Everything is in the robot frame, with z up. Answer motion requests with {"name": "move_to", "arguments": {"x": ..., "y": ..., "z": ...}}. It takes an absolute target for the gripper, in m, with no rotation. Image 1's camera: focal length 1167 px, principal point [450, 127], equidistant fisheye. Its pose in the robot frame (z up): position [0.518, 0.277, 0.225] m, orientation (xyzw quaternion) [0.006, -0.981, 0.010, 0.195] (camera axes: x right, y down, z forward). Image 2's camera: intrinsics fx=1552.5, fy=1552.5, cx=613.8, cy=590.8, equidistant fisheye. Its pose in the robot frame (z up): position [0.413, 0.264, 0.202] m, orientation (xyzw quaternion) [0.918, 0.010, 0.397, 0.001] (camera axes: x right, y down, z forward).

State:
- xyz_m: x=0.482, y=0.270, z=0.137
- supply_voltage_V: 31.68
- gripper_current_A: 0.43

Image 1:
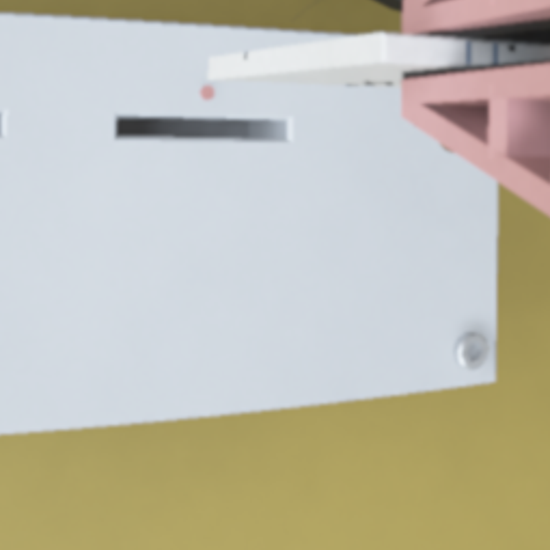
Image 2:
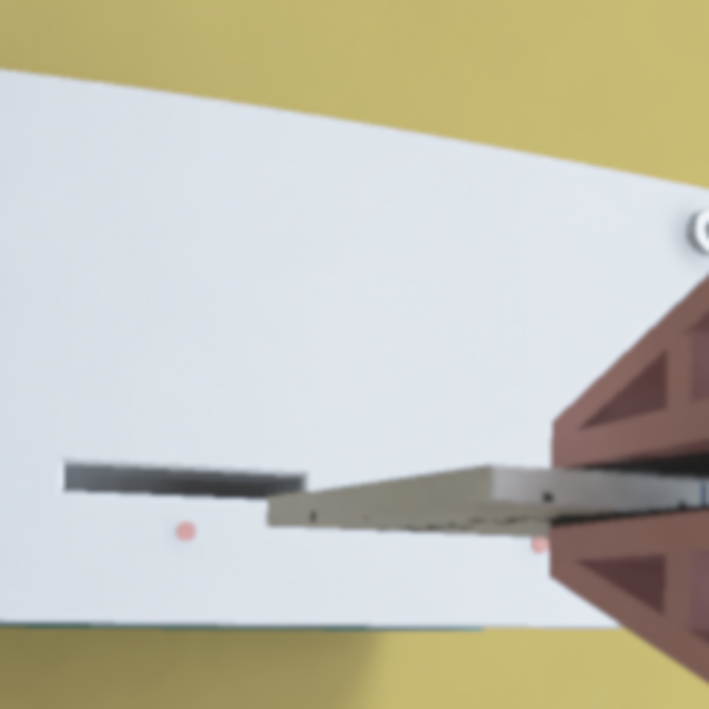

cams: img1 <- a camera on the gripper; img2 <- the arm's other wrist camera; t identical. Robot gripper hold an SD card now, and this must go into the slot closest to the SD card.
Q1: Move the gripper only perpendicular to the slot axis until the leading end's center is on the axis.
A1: {"name": "move_to", "arguments": {"x": 0.477, "y": 0.275, "z": 0.136}}
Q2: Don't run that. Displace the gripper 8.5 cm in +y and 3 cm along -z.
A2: {"name": "move_to", "arguments": {"x": 0.482, "y": 0.355, "z": 0.107}}
